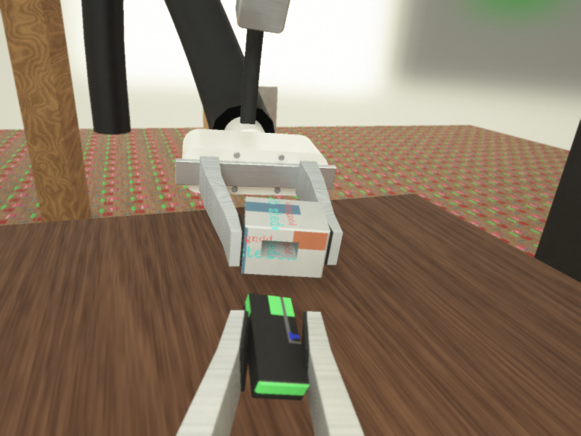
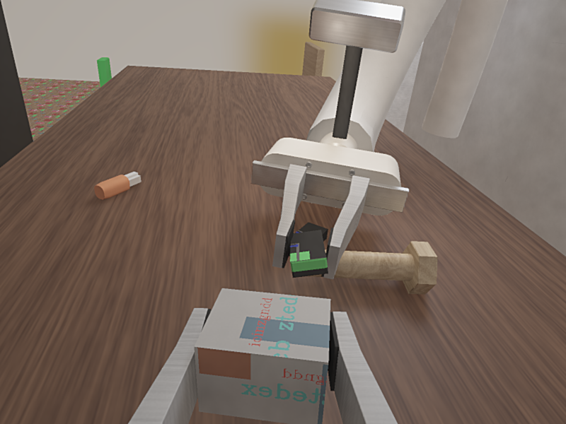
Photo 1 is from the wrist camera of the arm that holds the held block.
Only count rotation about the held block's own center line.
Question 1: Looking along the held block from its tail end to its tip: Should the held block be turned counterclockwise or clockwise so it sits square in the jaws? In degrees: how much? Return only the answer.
17° counterclockwise

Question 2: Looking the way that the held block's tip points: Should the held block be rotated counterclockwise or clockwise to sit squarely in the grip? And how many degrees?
17° counterclockwise

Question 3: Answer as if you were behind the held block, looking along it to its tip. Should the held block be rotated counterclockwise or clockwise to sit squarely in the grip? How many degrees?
17° counterclockwise

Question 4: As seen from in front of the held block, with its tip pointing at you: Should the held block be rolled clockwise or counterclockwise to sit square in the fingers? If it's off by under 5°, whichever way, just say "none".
clockwise
